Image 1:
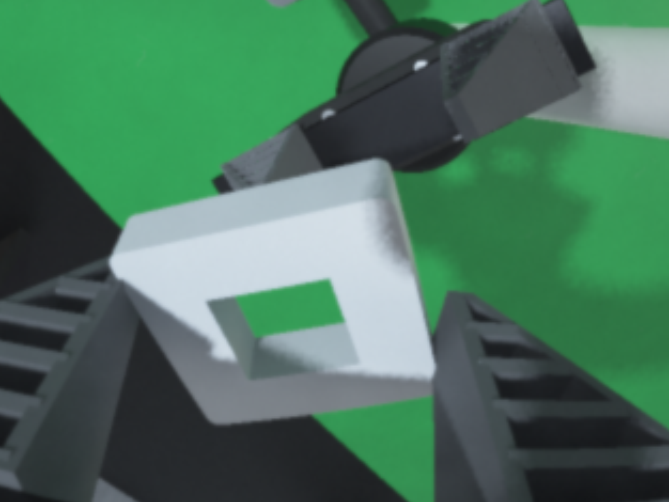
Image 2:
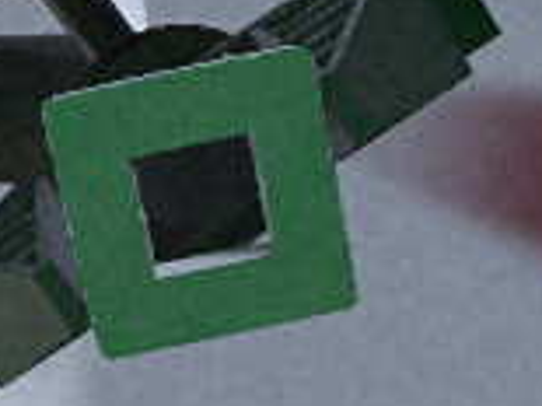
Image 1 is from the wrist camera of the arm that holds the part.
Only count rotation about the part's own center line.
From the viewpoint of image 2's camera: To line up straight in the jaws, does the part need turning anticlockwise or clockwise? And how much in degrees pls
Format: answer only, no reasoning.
Anticlockwise, 22.1 deg
